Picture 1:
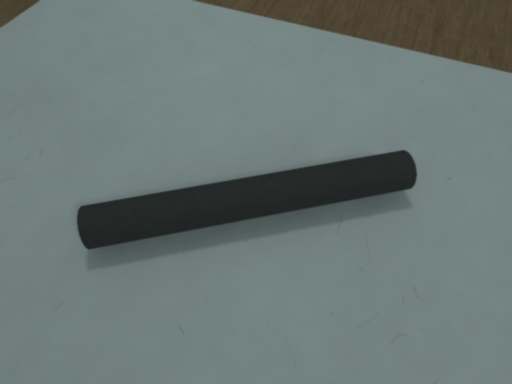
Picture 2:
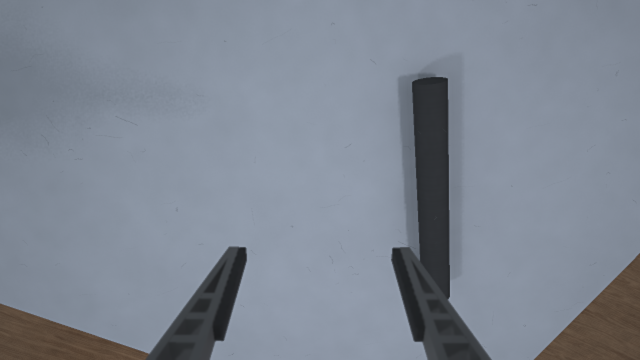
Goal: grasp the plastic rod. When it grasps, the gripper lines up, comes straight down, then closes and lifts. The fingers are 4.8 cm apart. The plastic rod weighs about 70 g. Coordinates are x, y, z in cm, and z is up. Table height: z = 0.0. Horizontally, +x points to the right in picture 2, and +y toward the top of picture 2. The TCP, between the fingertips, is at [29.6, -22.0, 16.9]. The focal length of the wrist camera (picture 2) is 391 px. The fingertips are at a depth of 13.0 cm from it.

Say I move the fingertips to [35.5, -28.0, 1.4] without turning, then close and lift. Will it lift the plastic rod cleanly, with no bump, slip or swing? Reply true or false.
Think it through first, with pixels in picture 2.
Open fingertips: [366, 200] and [429, 200]
Their height above the table: 1.4 cm
Way in: a finger hits the plastic rod at [437, 203].
Answer: false

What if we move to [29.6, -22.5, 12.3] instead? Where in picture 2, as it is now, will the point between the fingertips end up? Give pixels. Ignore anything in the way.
[319, 202]

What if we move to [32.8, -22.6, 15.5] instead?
[406, 244]

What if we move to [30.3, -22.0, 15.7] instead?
[340, 233]

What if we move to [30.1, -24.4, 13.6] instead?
[332, 254]

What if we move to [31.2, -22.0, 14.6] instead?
[361, 218]
